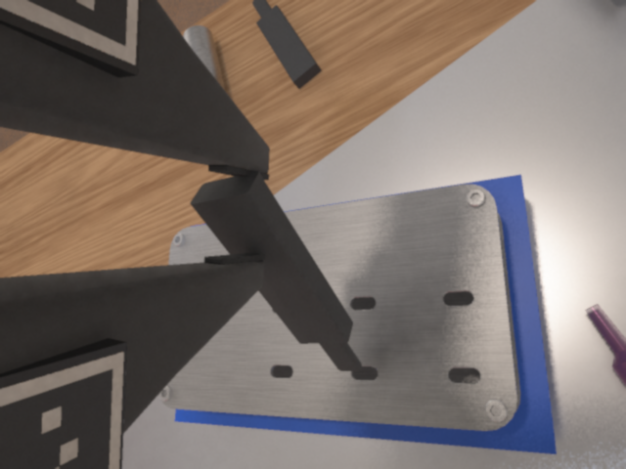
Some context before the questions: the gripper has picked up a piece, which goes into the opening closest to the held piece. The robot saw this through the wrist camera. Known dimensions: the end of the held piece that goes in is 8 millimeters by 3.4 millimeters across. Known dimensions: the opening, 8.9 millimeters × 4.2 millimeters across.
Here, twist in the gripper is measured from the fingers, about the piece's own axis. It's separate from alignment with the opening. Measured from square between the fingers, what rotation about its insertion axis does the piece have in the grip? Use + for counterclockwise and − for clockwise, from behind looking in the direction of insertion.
14.5°
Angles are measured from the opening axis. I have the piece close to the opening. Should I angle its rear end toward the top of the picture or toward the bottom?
Bottom
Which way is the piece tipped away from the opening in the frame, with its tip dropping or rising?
dropping
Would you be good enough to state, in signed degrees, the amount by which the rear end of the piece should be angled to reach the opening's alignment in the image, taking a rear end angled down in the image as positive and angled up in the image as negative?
+31.0°
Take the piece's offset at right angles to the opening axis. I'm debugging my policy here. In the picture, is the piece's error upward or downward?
Upward
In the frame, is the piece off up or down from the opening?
up
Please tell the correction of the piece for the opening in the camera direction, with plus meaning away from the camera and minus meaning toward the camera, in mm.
-0.6 mm
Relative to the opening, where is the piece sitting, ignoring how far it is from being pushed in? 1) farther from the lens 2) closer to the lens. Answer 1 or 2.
1
